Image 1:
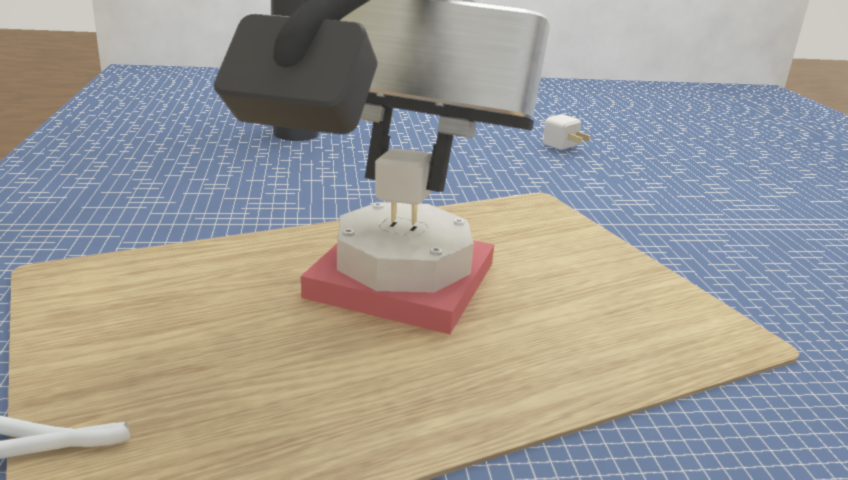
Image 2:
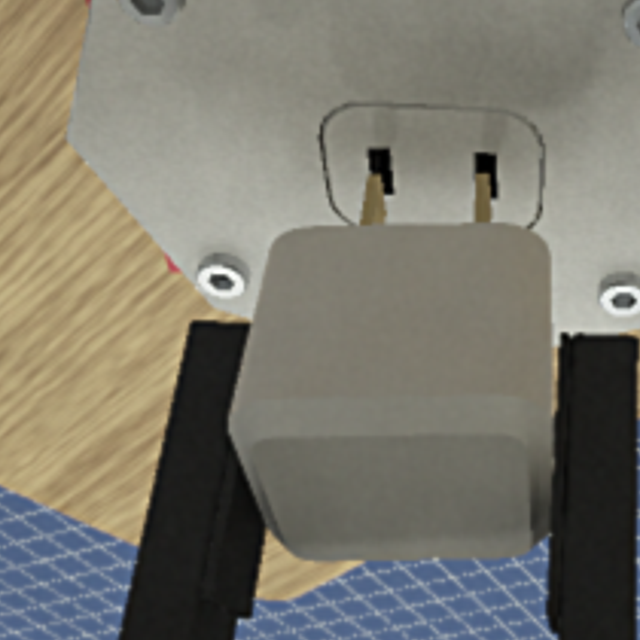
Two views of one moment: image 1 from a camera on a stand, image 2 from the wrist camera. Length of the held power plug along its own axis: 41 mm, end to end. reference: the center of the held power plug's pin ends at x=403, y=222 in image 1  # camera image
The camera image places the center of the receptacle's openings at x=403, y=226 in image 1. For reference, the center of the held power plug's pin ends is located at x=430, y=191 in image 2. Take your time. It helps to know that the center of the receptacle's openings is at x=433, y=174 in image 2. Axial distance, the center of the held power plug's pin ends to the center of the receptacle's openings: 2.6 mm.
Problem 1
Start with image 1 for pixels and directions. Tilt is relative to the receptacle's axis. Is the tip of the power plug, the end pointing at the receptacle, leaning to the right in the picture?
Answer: Yes
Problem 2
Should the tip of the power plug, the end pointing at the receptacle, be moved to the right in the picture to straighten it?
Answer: No
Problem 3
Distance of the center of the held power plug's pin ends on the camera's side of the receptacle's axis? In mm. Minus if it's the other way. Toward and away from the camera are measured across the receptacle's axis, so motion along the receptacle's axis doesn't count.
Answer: -0.4
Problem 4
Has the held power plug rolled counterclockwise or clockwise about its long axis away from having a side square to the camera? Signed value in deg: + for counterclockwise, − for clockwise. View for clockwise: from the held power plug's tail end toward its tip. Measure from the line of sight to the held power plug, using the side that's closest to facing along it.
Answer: -18
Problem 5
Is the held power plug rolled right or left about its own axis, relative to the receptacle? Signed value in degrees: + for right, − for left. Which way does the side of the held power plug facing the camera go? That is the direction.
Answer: 2
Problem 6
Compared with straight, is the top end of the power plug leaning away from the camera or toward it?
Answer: Away
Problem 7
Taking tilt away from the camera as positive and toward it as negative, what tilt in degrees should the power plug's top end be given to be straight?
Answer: -3°
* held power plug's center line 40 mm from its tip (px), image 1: x=404, y=156
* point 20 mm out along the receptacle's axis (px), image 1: x=405, y=195
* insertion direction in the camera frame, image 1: [-0.06, 0.90, 0.43]
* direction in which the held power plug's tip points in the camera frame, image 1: [-0.03, 0.92, 0.39]
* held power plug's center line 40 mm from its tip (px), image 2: x=400, y=495
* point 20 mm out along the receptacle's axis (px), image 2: x=411, y=298
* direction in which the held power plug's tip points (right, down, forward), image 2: [-0.02, -0.70, 0.72]
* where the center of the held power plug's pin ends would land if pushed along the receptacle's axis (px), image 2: x=433, y=176
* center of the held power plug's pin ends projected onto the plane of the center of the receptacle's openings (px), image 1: x=403, y=226
